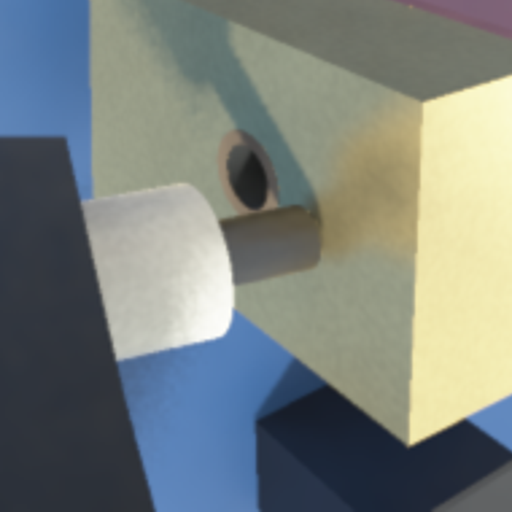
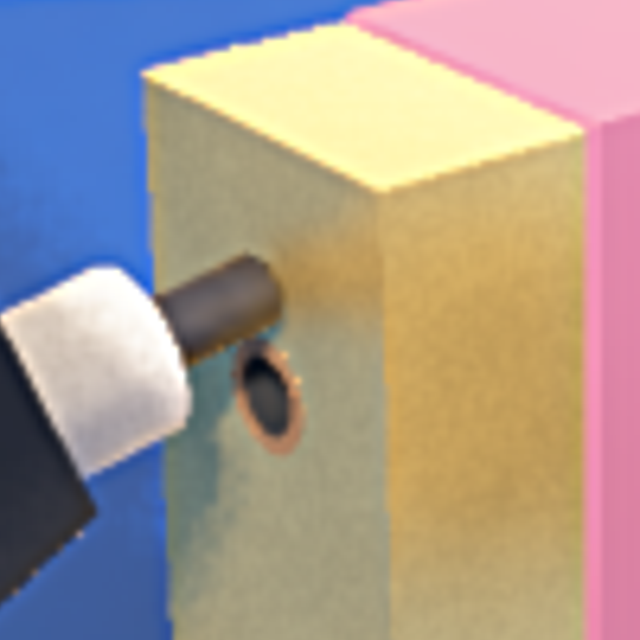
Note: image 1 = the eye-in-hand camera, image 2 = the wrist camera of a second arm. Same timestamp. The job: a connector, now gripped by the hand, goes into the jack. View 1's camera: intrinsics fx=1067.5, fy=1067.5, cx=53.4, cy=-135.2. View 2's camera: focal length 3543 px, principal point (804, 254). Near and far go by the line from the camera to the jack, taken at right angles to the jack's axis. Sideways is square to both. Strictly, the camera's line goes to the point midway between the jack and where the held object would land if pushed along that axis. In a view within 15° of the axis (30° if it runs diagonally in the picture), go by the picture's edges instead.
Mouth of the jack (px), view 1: (247, 177)
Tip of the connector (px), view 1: (311, 235)
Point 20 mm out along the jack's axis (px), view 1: (64, 233)
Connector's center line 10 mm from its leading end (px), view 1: (208, 256)
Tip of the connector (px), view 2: (267, 284)
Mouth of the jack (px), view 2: (267, 395)
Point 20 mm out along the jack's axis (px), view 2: (22, 474)
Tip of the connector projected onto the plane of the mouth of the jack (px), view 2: (273, 282)
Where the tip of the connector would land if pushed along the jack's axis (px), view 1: (315, 233)

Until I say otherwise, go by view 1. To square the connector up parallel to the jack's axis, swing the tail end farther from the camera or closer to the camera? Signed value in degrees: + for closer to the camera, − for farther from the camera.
8.5

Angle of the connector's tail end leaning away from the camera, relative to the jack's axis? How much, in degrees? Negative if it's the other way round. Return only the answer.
8.5

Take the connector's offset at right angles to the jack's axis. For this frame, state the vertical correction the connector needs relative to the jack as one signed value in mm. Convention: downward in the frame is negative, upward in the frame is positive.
+6.4 mm

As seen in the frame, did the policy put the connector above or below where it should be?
Below

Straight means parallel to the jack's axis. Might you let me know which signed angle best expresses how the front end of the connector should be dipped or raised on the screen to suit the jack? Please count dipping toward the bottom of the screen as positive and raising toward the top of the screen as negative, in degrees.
-6.2°

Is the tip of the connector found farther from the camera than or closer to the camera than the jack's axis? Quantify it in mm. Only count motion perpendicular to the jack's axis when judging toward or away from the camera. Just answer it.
6.9 mm closer

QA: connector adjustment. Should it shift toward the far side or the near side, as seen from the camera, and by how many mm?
Far side, 6.9 mm
